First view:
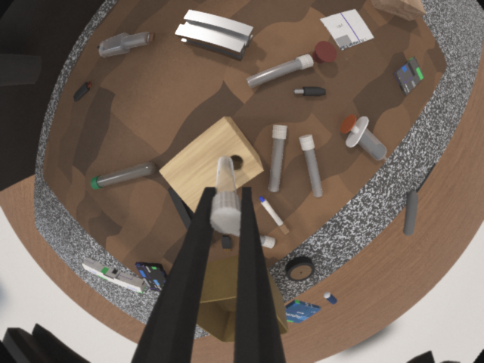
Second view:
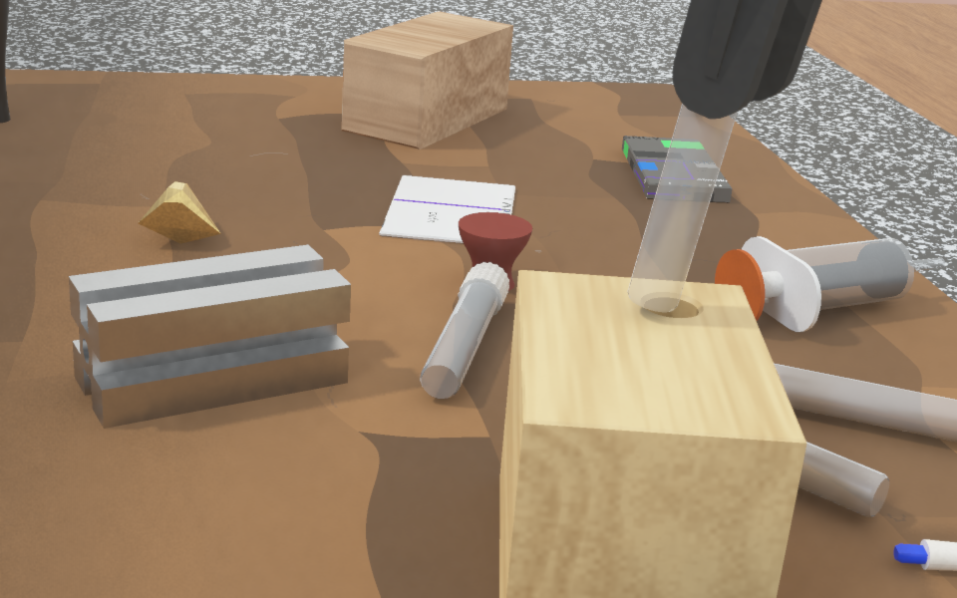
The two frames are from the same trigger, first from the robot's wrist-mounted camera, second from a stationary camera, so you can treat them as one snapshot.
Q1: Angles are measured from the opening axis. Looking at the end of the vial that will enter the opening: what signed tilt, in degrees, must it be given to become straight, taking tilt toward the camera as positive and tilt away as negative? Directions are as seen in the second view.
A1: -3°
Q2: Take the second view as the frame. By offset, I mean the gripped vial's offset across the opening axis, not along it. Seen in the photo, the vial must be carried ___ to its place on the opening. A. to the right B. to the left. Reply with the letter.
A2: A
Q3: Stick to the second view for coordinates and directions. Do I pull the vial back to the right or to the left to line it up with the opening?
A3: right
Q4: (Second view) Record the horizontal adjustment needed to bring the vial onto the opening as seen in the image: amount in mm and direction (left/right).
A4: 4 mm right
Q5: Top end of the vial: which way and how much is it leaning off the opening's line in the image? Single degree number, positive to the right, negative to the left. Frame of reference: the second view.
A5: 8°
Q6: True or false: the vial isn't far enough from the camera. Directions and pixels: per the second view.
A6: True
